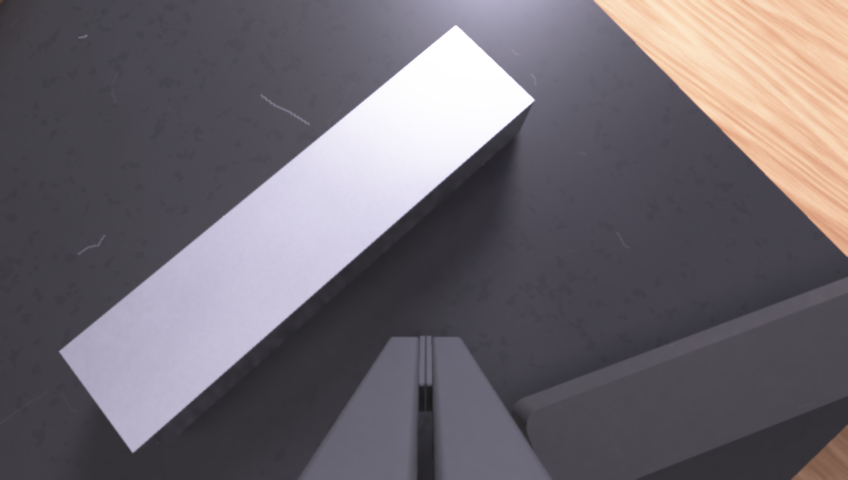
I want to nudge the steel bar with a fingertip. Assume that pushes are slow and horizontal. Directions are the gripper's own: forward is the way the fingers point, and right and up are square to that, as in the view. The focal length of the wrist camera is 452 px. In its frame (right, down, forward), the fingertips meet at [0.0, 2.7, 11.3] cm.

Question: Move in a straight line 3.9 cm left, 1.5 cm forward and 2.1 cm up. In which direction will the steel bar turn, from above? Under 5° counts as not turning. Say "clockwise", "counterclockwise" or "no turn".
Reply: clockwise
